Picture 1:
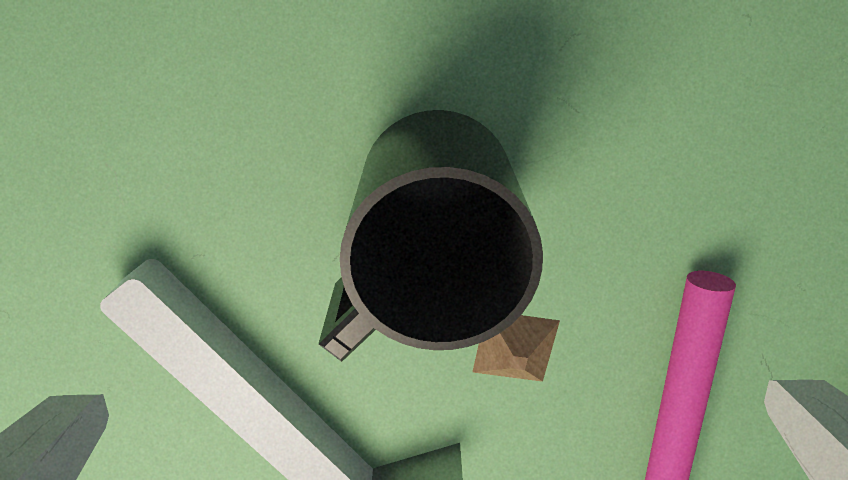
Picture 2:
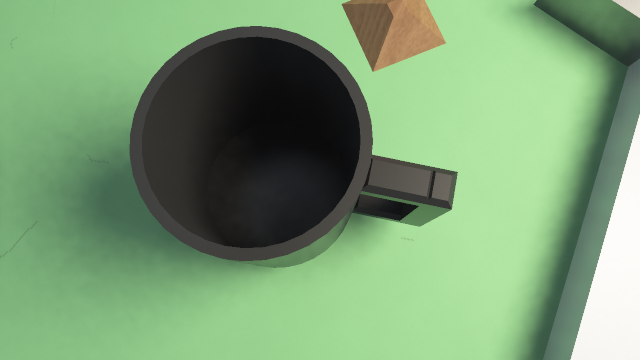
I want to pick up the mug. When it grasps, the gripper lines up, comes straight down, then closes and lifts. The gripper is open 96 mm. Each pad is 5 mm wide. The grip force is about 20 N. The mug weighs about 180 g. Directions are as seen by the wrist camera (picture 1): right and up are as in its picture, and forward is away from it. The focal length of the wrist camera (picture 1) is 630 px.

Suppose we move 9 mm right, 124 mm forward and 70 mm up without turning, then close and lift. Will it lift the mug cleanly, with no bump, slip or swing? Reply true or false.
false
